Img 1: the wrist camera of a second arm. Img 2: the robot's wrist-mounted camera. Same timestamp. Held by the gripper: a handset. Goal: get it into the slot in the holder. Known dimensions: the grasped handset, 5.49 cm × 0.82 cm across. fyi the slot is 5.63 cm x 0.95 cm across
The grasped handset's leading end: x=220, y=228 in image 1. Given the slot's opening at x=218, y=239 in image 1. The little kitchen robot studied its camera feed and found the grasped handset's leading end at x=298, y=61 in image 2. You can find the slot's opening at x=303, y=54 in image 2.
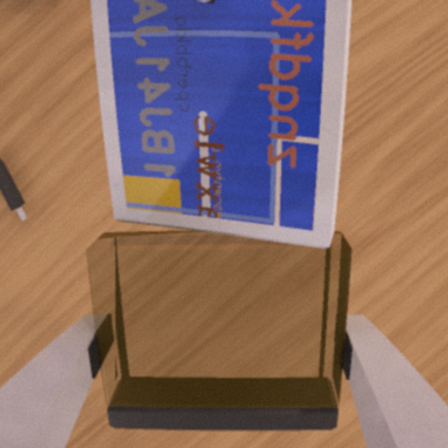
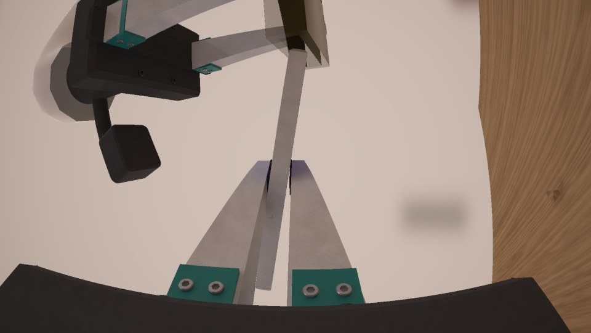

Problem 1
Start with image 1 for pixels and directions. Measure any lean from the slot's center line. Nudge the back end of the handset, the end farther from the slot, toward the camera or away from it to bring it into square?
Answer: Away from it

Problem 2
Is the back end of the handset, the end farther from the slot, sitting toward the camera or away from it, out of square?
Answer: Toward the camera

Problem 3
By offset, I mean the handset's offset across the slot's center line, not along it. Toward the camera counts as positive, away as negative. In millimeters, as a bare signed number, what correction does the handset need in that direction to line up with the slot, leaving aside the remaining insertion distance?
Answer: -3.3

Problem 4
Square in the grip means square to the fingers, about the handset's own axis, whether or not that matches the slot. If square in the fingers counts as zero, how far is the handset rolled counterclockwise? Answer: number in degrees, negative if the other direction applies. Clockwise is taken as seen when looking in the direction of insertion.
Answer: 0

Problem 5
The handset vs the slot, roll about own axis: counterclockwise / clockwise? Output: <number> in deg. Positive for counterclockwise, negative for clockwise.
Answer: -15

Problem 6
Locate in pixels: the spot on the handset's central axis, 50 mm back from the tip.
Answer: x=216, y=24

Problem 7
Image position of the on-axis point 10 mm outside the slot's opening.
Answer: x=218, y=200

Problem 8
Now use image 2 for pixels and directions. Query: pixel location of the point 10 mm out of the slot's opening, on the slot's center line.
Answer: x=305, y=71

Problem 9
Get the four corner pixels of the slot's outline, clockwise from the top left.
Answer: x=278, y=38, x=298, y=35, x=321, y=65, x=307, y=67

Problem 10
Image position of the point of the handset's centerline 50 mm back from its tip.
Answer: x=284, y=152

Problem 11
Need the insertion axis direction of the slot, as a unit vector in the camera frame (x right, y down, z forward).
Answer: [-0.08, -0.99, -0.08]

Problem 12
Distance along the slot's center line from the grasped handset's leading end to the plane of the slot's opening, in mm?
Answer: 3.6 mm

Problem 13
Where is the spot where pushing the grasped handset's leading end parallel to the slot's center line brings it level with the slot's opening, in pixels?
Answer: x=298, y=55

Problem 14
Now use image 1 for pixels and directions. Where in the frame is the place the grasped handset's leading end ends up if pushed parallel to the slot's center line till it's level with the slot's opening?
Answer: x=221, y=242
